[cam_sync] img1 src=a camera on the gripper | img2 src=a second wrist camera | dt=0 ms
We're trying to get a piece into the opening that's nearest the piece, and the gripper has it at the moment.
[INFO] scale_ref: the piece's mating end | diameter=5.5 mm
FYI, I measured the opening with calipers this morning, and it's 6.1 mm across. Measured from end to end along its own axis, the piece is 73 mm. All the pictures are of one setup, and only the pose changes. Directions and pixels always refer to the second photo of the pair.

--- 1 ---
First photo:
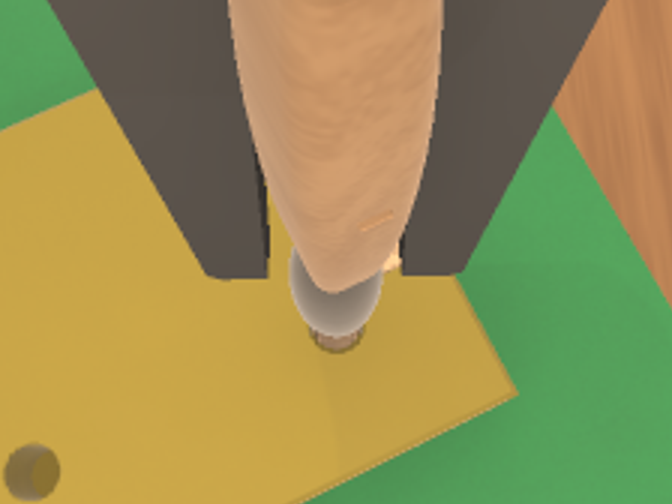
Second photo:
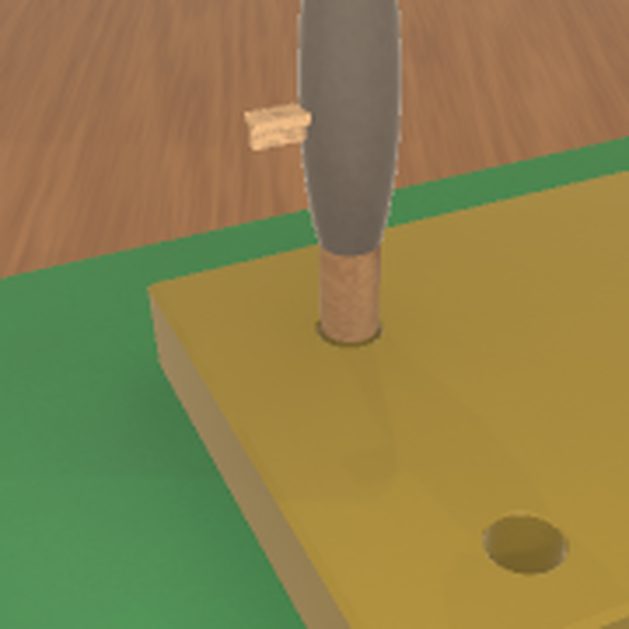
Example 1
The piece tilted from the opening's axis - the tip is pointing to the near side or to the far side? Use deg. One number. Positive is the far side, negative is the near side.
0.0
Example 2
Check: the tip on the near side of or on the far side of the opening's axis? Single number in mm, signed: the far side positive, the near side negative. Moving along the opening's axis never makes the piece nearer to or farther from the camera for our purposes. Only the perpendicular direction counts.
0
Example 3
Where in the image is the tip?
[349, 326]

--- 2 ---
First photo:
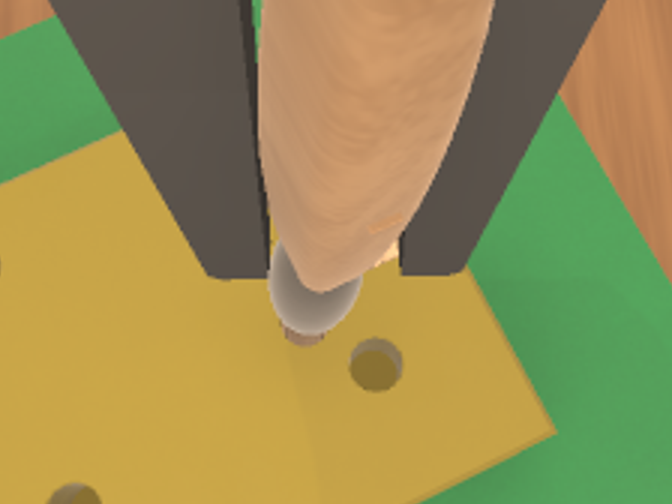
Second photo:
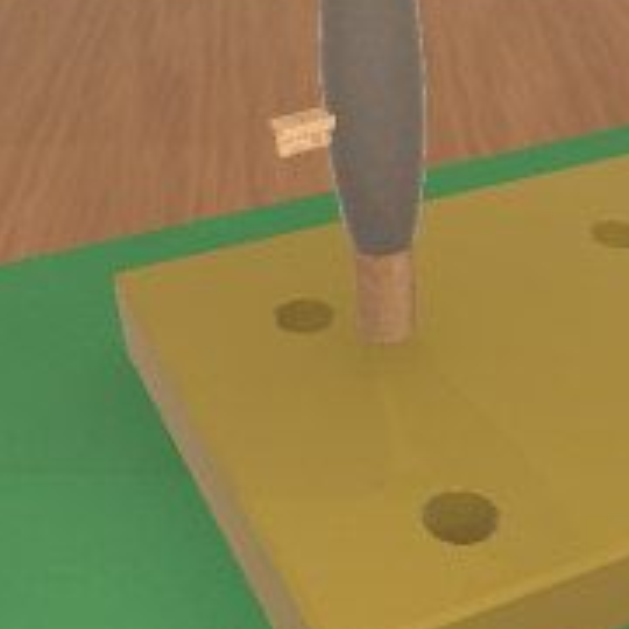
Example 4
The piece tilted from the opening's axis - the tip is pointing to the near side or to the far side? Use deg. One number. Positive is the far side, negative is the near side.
-0.5
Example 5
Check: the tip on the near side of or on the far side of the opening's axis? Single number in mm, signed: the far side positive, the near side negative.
-5
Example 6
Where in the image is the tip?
[388, 326]

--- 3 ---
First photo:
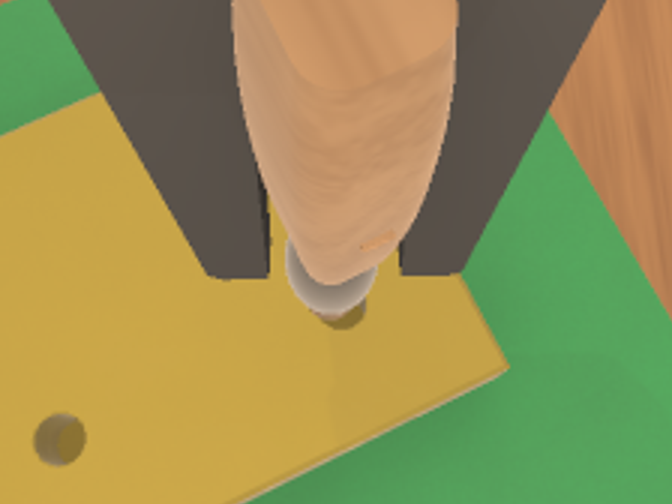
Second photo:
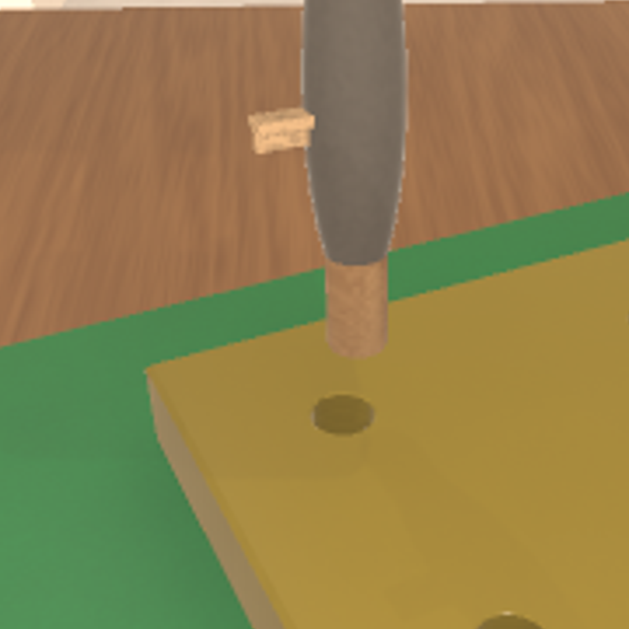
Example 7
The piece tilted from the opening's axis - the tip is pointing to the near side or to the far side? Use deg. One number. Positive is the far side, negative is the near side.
-4.8
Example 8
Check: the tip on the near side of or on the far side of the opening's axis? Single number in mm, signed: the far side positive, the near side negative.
1
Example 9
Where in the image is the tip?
[357, 343]

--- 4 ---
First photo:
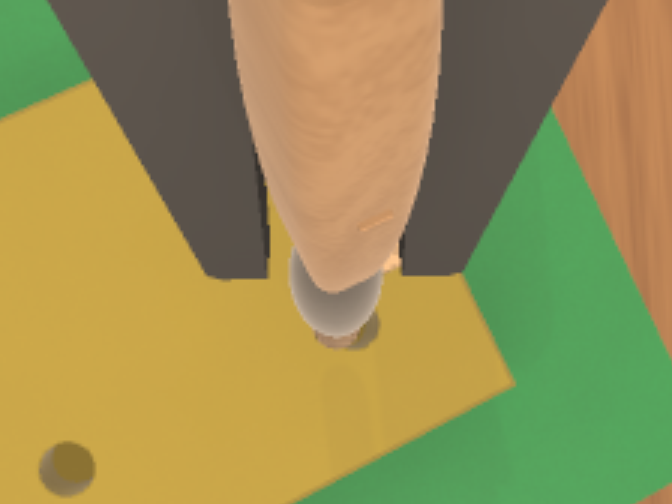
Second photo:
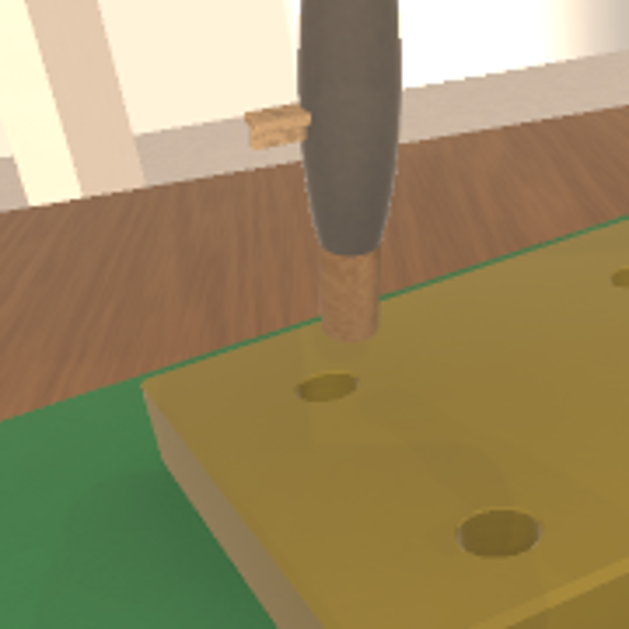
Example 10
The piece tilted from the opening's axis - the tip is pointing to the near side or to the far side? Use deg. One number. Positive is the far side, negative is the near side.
11.9
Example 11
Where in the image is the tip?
[349, 326]

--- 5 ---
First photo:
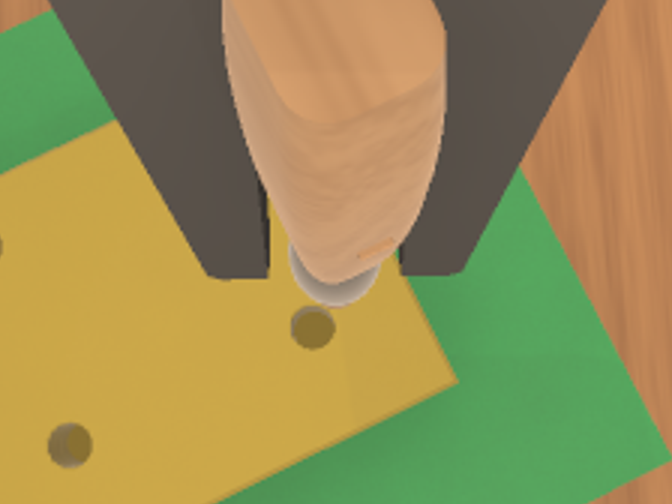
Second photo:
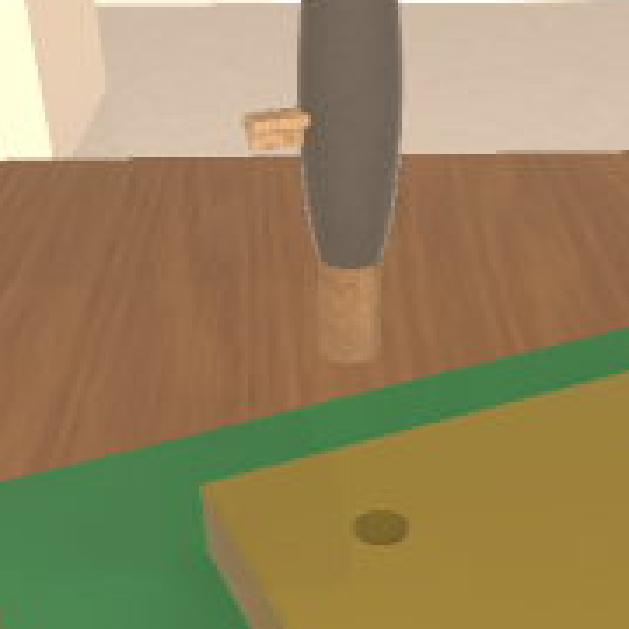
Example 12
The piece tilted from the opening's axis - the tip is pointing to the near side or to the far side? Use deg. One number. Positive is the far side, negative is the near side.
0.0
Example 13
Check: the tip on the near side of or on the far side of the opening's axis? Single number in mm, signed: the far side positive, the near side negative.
-3
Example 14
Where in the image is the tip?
[350, 349]
